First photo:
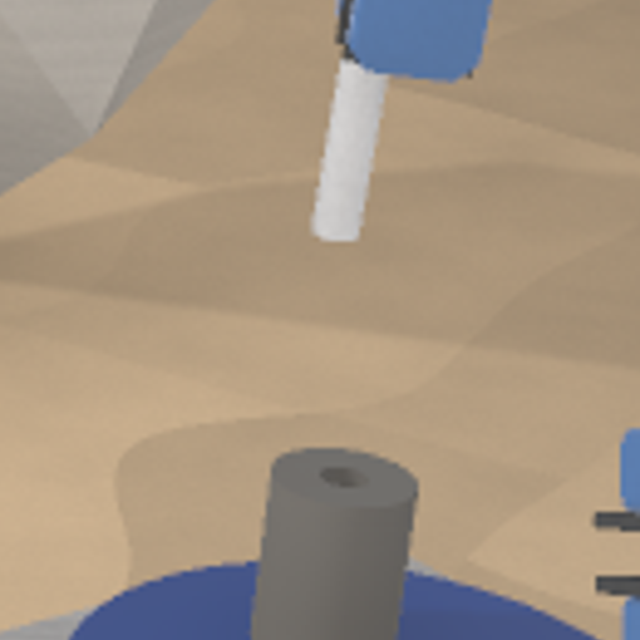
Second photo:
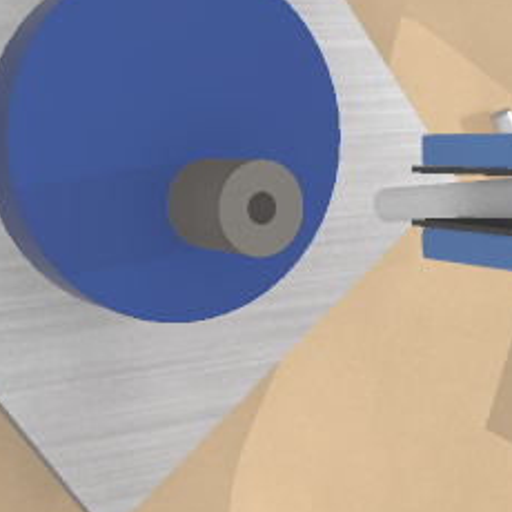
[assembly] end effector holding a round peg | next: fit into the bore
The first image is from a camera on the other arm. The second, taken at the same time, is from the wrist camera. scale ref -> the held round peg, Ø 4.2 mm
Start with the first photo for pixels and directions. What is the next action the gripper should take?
Tilt the round peg's rear end 2 degrees left and 4 degrees away from the camera, pivoting on its leading end. Move the round peg 3.8 mm right and 2.0 mm away from the camera. Then slide it straight in.

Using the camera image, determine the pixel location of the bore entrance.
(344,477)

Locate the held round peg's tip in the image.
(335,232)

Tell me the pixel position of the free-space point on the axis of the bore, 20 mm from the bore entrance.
(373,271)

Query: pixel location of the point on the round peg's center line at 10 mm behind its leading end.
(353,126)

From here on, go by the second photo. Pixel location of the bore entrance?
(262,208)

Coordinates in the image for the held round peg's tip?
(387,204)

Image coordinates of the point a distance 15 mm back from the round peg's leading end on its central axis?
(465,200)

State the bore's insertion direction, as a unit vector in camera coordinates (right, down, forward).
[-0.47, 0.03, 0.88]

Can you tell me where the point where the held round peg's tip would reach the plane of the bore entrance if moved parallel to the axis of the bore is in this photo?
(286,197)

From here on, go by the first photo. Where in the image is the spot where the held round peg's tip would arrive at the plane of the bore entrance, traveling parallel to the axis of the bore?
(302,479)

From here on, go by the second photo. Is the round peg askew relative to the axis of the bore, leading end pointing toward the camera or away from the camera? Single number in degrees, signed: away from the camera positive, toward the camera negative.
2

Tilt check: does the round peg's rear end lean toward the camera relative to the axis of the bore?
Yes
